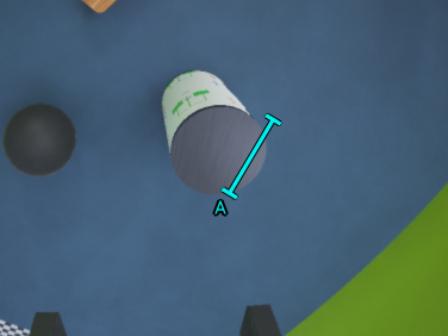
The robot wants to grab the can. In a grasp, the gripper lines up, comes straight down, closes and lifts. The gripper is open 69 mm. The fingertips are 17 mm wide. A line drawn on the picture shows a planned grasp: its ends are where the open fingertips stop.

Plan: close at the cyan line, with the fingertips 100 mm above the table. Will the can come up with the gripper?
No.
